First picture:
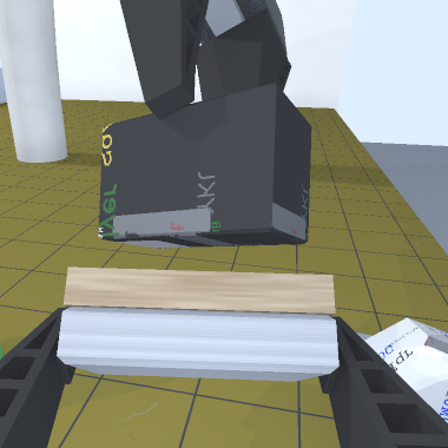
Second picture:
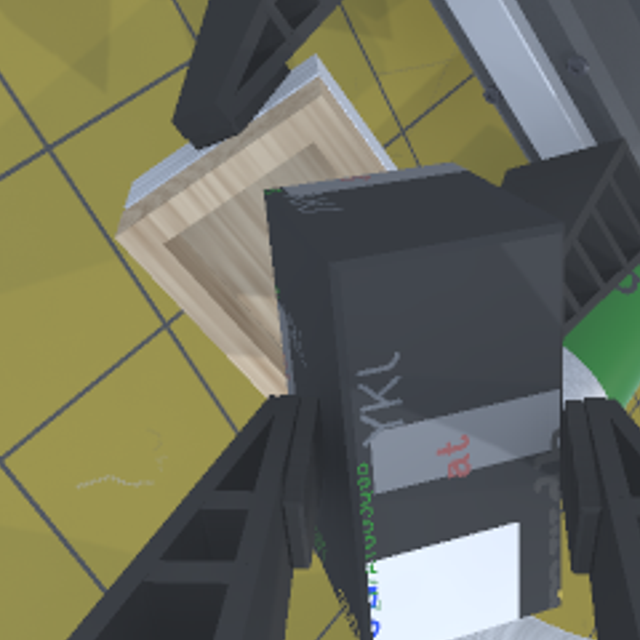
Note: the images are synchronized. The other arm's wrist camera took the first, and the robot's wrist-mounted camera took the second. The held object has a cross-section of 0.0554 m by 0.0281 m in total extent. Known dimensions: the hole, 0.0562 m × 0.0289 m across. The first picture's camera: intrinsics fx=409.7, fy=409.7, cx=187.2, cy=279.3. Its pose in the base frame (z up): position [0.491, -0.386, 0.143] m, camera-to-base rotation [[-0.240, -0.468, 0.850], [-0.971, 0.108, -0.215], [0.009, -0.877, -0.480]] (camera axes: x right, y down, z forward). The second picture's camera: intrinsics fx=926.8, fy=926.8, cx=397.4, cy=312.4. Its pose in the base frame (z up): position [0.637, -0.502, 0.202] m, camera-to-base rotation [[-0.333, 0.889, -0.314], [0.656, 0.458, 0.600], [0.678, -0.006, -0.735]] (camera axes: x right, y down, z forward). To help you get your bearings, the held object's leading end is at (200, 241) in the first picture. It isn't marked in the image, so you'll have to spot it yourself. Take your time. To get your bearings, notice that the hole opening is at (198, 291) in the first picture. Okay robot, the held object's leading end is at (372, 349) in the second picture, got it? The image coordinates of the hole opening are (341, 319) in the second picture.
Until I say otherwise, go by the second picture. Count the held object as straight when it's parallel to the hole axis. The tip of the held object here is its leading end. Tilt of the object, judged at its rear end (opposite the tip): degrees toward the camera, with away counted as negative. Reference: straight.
8°
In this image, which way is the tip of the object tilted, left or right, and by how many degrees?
Left, 14 degrees
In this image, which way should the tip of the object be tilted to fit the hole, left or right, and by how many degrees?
Right, 14 degrees
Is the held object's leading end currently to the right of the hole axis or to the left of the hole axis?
Right
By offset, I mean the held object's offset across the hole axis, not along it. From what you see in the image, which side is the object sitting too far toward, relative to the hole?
The right
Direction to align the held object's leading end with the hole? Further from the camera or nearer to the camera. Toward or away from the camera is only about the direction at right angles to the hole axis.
Further
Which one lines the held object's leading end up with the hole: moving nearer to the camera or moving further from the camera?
Further
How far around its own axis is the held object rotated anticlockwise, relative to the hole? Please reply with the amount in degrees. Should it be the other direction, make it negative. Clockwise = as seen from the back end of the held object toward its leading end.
-31
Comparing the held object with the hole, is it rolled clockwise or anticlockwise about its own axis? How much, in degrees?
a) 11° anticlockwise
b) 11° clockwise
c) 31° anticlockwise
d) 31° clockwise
d
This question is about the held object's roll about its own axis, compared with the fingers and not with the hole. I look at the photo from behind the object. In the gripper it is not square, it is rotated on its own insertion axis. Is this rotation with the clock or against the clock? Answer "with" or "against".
against
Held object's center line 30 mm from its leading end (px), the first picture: (203, 141)
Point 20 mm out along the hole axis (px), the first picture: (200, 229)
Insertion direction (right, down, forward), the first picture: [-0.04, 0.96, -0.29]
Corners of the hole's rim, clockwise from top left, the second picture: (162, 244), (313, 141), (496, 384), (363, 462)
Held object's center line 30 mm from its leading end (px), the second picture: (446, 440)
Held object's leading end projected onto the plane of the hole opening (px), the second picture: (364, 304)
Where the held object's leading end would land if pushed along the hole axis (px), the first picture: (198, 286)
